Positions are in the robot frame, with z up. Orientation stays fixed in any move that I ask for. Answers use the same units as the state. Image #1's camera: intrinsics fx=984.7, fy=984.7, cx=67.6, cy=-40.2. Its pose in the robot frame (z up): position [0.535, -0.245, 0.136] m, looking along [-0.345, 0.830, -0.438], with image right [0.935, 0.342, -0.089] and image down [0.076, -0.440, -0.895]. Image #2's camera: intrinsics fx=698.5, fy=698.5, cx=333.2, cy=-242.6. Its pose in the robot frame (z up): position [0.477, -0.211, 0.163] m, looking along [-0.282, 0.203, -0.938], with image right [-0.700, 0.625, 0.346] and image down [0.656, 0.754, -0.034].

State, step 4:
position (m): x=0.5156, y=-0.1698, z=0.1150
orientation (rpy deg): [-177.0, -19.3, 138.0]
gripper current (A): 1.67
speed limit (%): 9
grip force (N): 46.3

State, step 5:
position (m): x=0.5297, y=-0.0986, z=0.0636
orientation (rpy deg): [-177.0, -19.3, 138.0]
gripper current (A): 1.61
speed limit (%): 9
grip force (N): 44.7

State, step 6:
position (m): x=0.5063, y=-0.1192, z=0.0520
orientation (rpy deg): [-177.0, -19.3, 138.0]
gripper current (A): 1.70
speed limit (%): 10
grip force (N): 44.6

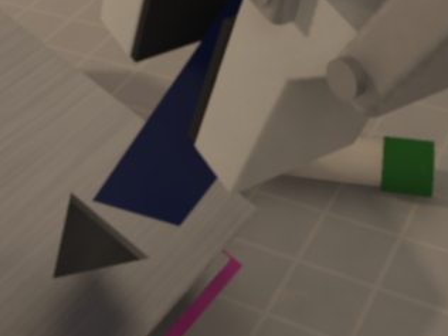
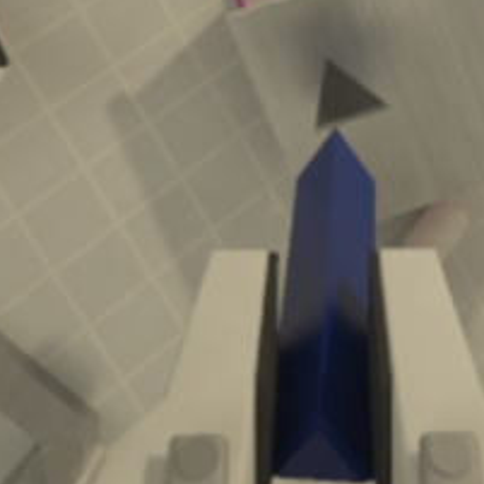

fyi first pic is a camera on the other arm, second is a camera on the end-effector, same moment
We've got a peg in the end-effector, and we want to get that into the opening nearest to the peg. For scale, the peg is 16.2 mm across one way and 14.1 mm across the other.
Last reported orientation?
[-177.0, -19.3, 138.0]
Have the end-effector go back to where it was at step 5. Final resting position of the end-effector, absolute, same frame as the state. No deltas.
x=0.5297, y=-0.0986, z=0.0636
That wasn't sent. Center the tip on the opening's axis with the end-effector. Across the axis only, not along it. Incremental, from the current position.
x=-0.0033, y=-0.0016, z=0.0011
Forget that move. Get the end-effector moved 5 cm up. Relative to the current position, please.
x=0.0000, y=0.0000, z=0.0500
